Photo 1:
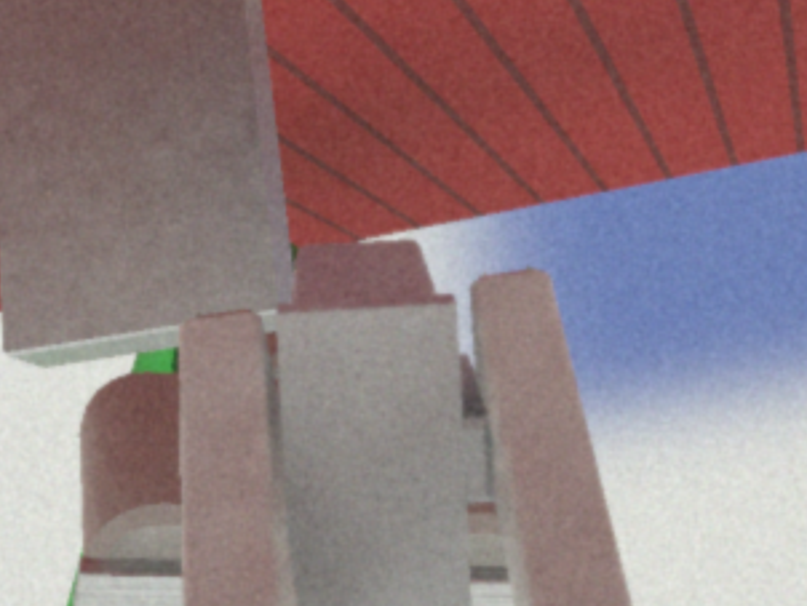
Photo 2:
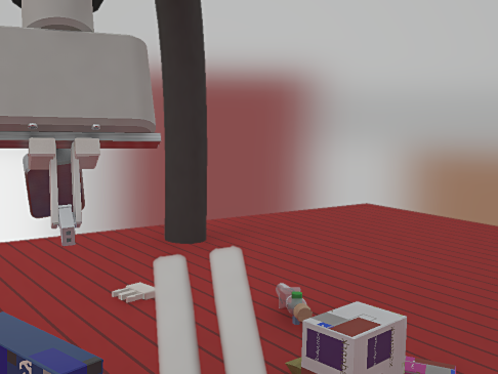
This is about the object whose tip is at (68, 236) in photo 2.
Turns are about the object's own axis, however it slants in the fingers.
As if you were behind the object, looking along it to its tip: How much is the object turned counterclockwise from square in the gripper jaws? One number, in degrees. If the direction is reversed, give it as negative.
-5
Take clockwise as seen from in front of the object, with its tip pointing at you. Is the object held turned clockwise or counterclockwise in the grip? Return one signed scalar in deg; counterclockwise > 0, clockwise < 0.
5
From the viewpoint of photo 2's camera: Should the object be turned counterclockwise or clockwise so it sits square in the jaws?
Clockwise
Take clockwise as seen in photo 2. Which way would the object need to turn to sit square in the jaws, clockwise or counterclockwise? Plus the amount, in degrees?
Clockwise, 5 deg
